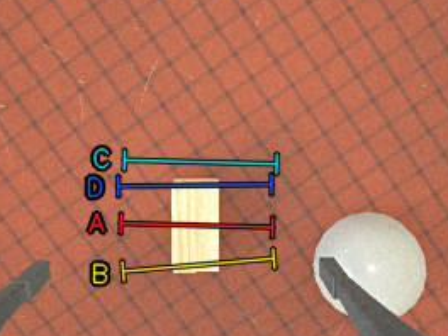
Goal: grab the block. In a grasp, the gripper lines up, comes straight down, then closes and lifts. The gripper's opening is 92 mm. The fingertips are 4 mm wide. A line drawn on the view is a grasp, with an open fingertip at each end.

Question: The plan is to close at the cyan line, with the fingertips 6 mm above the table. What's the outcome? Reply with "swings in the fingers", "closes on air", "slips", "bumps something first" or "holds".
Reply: closes on air
